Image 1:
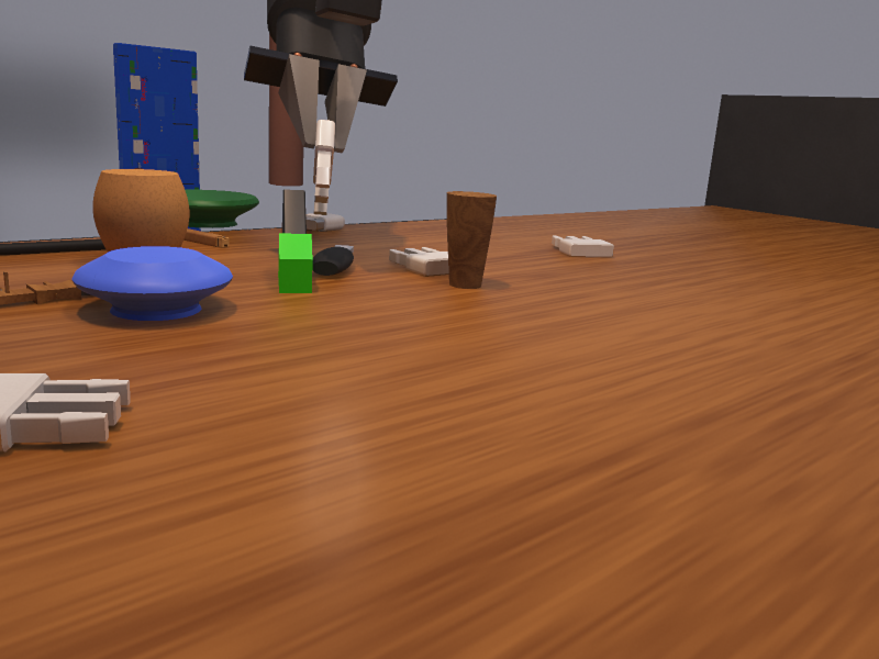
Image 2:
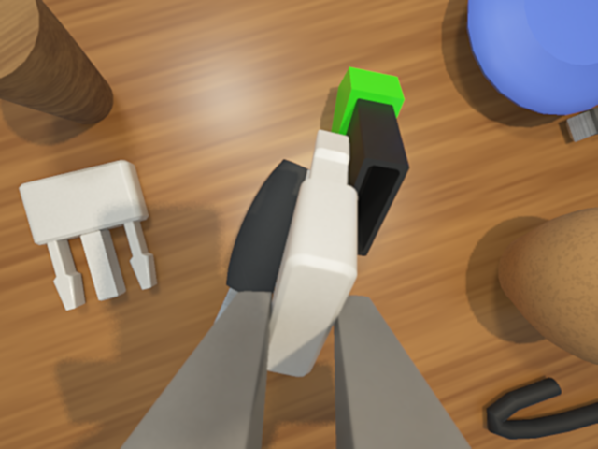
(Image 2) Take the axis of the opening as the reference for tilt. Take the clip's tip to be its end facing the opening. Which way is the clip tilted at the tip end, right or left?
Right
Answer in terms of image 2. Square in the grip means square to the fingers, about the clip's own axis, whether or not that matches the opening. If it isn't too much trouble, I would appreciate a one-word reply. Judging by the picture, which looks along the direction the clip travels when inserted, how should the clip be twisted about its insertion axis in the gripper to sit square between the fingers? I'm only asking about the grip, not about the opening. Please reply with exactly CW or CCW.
CCW
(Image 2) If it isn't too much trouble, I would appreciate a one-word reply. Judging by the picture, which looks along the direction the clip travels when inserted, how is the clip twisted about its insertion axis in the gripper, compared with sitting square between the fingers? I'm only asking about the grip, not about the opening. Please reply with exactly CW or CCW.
CW
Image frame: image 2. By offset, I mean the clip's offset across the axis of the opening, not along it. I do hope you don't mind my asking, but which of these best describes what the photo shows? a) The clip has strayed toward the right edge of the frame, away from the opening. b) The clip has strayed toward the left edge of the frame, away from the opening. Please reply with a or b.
b
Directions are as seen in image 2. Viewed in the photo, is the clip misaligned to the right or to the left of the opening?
Left
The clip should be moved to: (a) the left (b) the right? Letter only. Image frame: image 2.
b
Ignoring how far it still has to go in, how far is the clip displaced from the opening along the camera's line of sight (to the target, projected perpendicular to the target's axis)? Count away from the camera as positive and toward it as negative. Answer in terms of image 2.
-13.0 mm
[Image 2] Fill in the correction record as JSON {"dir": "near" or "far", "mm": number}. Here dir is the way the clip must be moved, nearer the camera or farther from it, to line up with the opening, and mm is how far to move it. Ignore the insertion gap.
{"dir": "far", "mm": 13.0}
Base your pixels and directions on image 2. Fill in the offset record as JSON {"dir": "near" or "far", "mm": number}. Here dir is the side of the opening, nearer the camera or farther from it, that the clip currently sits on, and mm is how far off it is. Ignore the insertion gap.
{"dir": "near", "mm": 13.0}
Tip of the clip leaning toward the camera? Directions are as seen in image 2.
No
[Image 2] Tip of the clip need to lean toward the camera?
Yes
